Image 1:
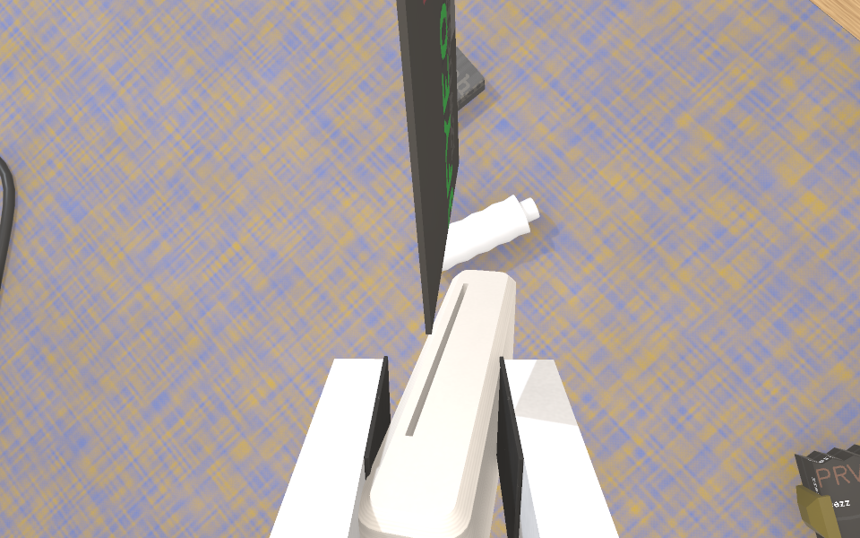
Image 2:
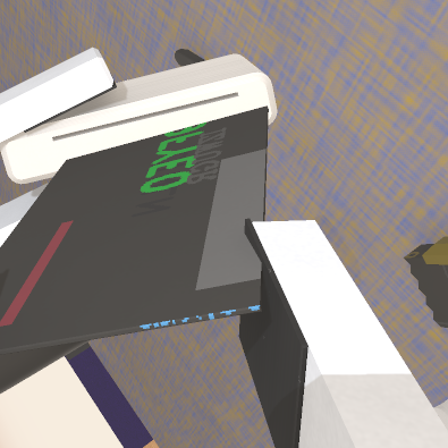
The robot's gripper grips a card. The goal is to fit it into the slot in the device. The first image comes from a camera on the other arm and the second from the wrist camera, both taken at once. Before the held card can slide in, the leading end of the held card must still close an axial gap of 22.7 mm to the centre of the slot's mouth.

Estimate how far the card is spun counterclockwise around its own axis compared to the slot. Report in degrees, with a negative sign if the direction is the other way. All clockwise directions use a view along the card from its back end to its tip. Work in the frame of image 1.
6

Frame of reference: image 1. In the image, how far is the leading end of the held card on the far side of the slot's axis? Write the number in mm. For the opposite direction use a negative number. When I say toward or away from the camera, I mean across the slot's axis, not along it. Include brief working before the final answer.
Image 1: tip at (445, 232), slot at (443, 343)
Image 2: tip at (162, 135), slot at (144, 116)
Let g be the gap along the axis, d the offset away from image 1's camera, and s the offset to the right in image 1
s ≈ 0.8 mm
In image 1 it looks 20.8 mm out along the axis: 0.84 g + 0.54 d = 20.8
In image 2 it looks 3.4 mm across the axis (right is positive): 0.97 d + 0.22 s = 3.4
Solving: g = 22.6 mm, d = 3.3 mm
Answer: 3.3

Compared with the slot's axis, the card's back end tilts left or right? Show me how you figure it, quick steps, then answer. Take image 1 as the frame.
Tip at (445, 232)
30 mm back along its center line: (438, 74)
If it were straight, that would be at (443, 63)
The difference has a component of 5.2 px left
At about 6.22 px/mm, that's 5.2 / 6.22 = 0.8 mm
Its back end leans asin(0.8 / 30) = 2° that way, so its tip points right
Answer: Left

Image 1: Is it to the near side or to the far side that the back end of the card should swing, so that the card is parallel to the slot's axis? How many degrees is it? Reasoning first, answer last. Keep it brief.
If it were straight, the card would be seen about 69° from end-on
It's seen about 55° from end-on
Its back end leans 69 - 55 = 14° to the near side, so its tip points to the far side
Answer: Far side, 14 deg

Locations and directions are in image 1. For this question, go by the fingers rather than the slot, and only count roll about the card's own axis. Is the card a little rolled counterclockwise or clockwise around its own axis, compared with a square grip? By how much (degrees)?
Counterclockwise, 19 deg
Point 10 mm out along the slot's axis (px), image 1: (442, 299)
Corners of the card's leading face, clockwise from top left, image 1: (454, 166), (458, 166), (432, 329), (426, 328)
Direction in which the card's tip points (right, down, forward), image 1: [0.06, 0.78, 0.63]
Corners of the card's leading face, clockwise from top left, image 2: (71, 158), (261, 106), (262, 110), (72, 161)
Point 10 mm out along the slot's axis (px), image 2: (146, 125)
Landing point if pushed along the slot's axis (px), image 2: (155, 114)
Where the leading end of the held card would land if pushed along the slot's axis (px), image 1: (447, 334)

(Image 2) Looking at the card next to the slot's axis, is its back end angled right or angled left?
Left

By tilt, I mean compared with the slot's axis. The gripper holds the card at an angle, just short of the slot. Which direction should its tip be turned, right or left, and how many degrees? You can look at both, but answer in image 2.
Left, 13 degrees

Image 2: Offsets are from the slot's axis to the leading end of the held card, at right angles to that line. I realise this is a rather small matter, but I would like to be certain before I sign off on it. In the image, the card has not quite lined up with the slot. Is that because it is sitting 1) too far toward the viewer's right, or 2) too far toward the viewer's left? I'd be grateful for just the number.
1
